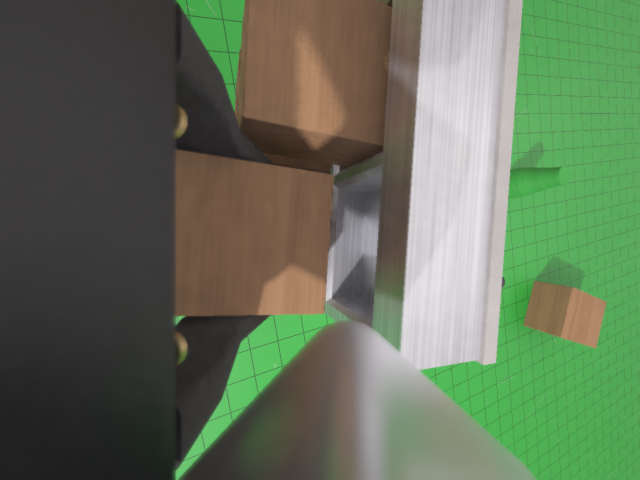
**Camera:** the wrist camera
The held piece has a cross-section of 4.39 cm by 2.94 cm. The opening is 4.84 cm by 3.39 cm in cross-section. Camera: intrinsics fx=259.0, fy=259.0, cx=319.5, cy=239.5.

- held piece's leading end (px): [316, 243]
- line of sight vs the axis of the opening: 63°
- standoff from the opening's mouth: 12.1 mm
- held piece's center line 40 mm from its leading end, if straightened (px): [196, 238]
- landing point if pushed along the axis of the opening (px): [345, 244]
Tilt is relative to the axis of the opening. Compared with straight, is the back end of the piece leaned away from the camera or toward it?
Away from the camera
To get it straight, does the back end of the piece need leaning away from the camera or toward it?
Toward the camera
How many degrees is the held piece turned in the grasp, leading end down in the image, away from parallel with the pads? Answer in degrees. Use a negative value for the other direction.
+4
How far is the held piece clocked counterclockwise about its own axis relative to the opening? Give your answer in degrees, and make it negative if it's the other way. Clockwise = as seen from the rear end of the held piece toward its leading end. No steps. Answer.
+2
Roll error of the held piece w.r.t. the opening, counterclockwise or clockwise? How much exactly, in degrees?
counterclockwise, 2°
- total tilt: 4°
